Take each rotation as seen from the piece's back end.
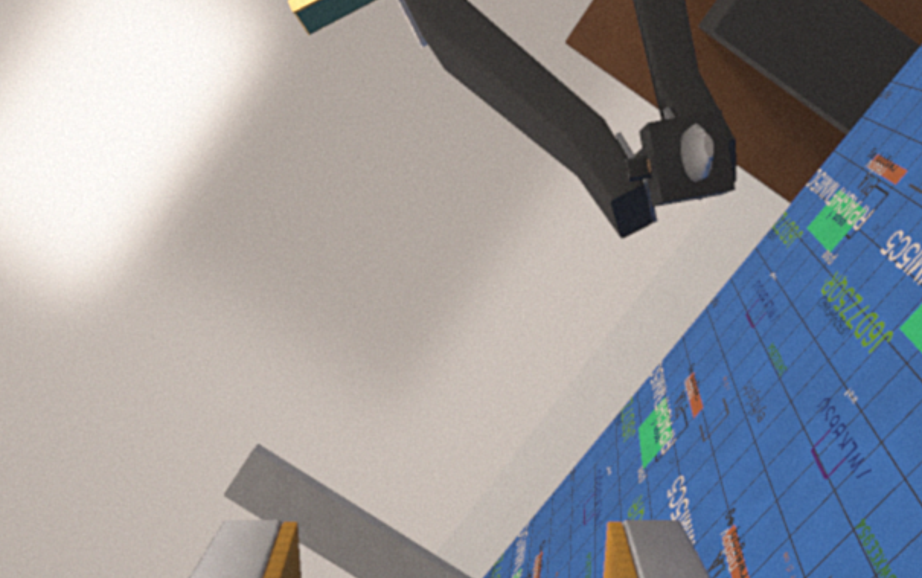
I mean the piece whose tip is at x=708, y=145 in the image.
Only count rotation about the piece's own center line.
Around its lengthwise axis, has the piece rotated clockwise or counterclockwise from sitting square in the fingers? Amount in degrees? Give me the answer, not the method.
16° counterclockwise
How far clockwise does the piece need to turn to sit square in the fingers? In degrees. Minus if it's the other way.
16
